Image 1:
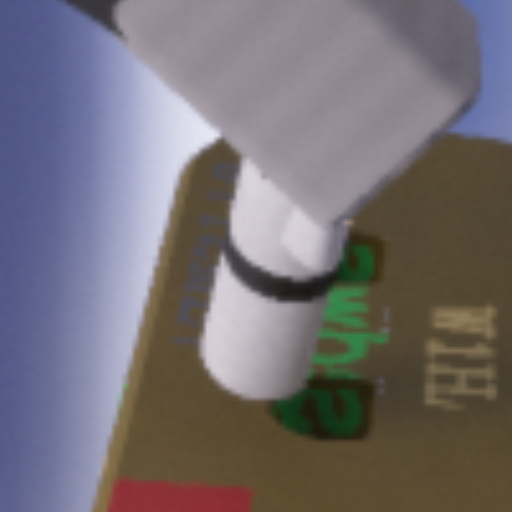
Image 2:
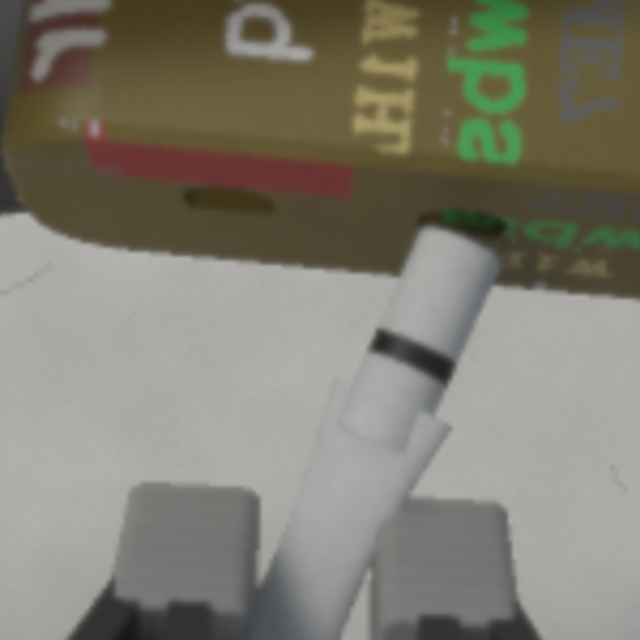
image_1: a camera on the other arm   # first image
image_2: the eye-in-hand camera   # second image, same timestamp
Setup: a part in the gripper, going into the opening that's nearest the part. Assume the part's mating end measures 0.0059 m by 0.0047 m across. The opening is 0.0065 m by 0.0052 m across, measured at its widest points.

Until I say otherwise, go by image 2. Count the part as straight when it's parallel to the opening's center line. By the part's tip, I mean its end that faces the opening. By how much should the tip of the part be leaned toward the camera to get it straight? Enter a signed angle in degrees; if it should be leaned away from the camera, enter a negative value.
-8°
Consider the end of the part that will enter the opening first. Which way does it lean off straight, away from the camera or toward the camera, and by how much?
Toward the camera, 8°
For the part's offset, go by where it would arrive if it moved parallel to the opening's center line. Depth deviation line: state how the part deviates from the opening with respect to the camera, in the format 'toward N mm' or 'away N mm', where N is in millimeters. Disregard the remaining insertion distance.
toward 3.9 mm
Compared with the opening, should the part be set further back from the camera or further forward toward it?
Further back
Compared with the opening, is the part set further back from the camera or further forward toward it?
Further forward
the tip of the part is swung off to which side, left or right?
right
